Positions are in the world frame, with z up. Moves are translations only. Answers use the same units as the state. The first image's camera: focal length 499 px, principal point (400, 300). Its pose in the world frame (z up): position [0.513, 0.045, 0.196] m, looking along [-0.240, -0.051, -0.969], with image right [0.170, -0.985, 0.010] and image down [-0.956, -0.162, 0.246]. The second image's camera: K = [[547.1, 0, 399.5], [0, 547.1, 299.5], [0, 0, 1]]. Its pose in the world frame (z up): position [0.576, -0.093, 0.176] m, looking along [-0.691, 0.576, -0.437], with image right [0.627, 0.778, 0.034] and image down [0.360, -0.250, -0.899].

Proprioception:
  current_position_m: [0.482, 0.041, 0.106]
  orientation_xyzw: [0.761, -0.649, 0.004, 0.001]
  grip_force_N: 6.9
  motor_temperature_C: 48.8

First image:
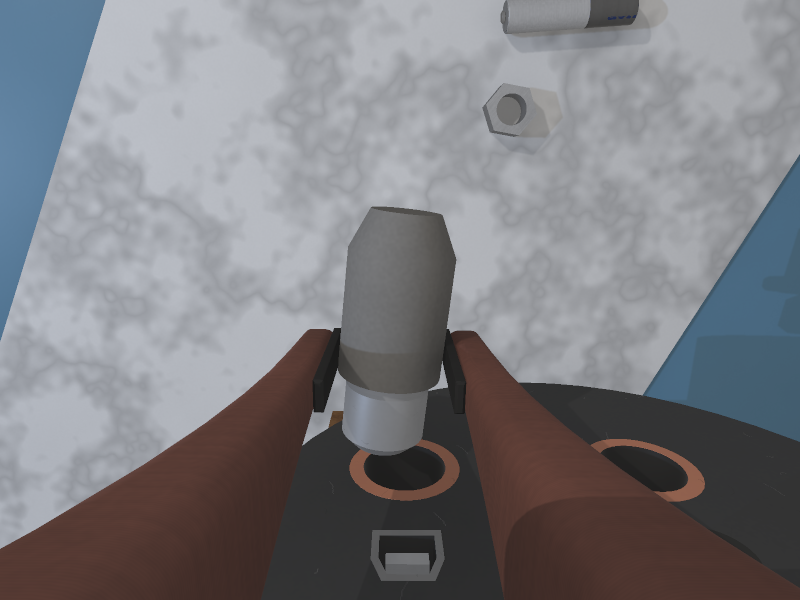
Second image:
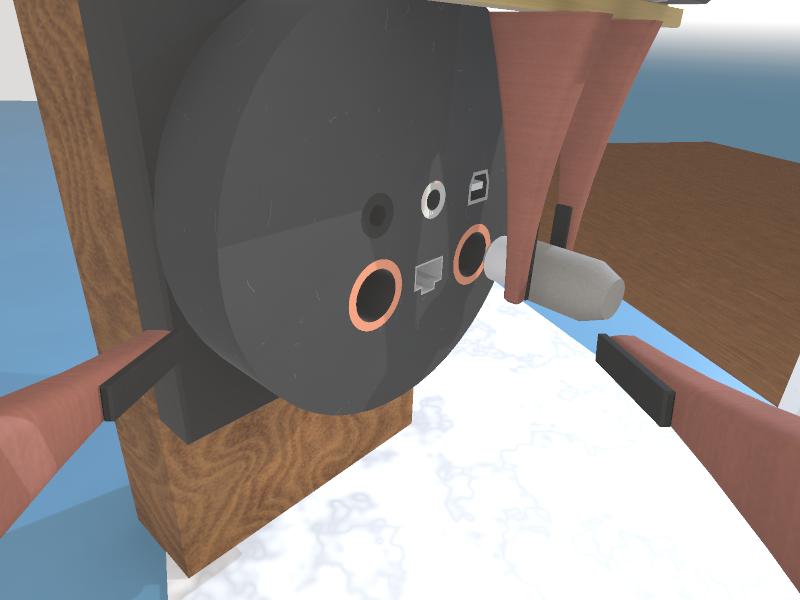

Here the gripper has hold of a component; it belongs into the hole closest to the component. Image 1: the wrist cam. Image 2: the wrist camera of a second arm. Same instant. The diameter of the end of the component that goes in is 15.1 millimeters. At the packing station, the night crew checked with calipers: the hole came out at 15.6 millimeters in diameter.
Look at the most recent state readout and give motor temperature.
48.8 C
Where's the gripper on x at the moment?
0.482
